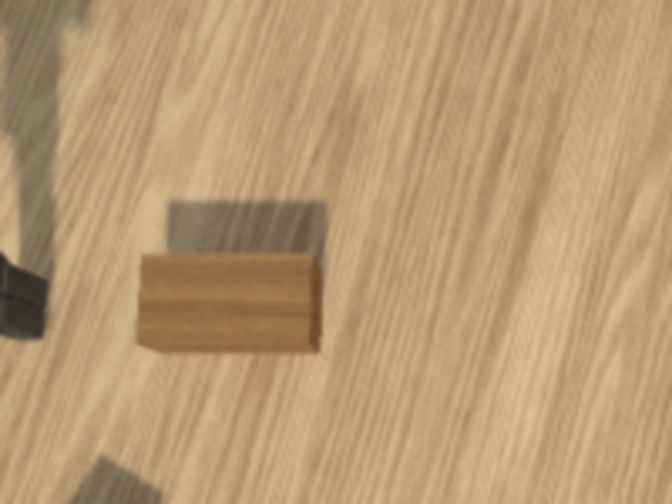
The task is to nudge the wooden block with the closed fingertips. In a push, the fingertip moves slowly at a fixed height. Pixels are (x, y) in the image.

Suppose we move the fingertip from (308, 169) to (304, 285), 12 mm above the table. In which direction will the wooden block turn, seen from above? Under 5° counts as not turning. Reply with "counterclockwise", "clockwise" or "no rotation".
clockwise
